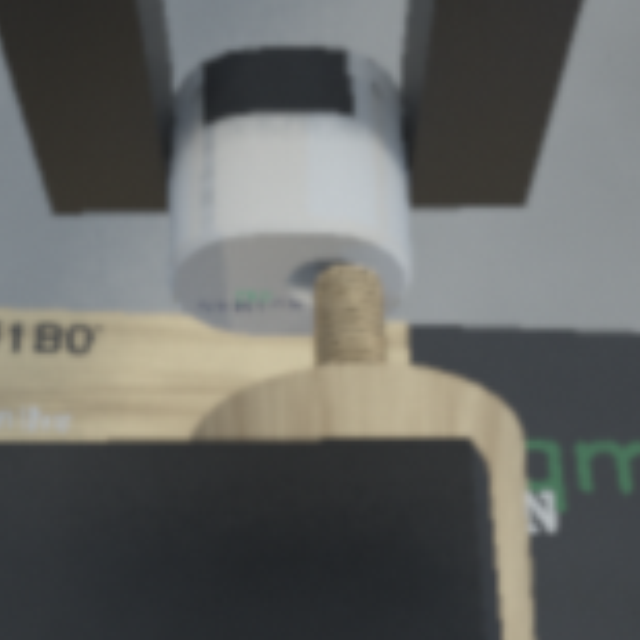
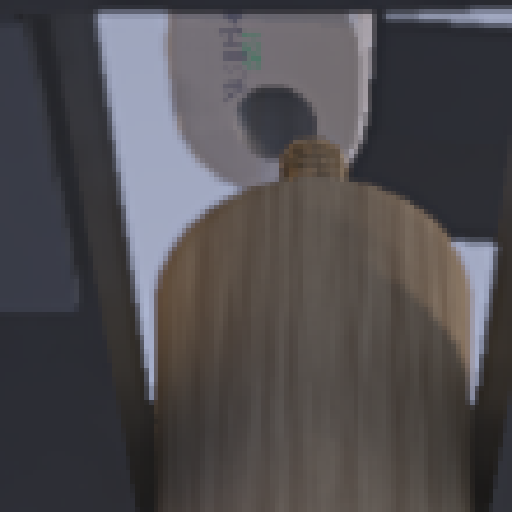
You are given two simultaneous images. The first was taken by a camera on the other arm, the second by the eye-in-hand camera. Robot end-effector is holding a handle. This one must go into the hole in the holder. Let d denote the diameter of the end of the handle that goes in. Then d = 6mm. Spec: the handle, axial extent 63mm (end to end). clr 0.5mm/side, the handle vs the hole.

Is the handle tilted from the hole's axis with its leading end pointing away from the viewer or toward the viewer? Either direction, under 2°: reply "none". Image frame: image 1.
Away
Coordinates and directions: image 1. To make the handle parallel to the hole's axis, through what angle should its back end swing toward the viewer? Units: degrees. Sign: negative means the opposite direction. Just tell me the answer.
-4
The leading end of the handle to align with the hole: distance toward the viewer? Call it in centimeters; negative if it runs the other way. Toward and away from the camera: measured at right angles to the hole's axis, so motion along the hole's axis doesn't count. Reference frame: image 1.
-0.3
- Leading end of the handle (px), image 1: x=347, y=285
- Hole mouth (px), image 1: x=327, y=283
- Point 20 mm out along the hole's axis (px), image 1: x=332, y=493
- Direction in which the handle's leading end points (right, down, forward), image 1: [-0.01, -0.91, 0.40]
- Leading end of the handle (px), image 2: x=312, y=165
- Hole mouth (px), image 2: x=275, y=124
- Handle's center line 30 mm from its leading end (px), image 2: x=313, y=451
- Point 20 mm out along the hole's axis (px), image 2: x=258, y=308
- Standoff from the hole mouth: 0.3 cm
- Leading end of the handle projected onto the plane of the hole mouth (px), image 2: x=314, y=143
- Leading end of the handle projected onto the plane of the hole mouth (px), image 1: x=346, y=260
